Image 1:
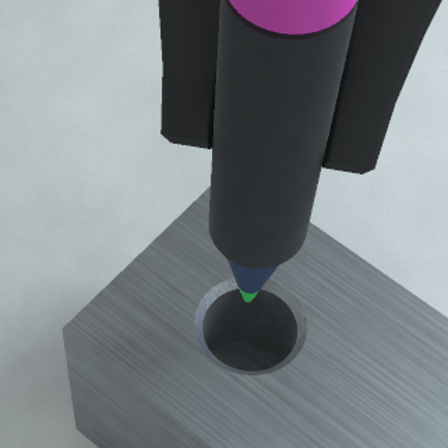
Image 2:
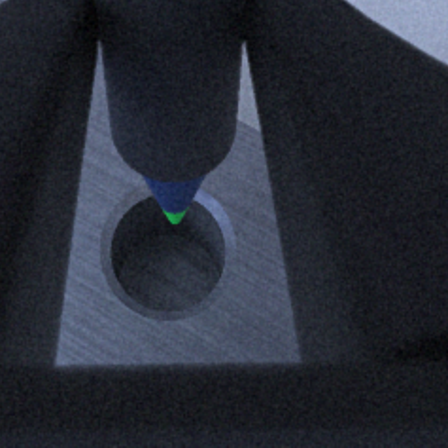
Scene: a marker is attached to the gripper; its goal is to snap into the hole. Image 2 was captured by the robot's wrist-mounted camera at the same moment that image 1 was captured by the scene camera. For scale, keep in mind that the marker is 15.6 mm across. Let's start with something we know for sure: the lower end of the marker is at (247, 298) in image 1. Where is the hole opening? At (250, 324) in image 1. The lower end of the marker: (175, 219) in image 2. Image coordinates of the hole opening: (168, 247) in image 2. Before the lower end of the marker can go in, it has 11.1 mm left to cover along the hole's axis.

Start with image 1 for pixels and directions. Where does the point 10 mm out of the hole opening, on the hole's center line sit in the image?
(254, 297)
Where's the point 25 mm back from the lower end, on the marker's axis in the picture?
(256, 234)
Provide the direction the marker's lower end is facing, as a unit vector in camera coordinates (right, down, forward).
[-0.01, 0.39, 0.92]
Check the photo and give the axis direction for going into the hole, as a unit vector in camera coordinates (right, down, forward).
[-0.02, 0.48, 0.88]
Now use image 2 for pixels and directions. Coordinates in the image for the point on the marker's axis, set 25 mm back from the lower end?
(173, 136)
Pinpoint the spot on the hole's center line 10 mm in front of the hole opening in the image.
(167, 227)
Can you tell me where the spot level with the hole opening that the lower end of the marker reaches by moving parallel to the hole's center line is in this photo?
(175, 241)
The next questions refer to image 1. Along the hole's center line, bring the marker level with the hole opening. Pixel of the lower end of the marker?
(243, 327)
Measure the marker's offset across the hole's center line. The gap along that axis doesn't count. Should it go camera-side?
No.
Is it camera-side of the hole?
Yes.
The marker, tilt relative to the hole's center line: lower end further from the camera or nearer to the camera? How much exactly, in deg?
6.0° further
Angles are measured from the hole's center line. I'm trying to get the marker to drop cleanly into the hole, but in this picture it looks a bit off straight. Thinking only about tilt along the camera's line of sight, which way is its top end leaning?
Toward the camera
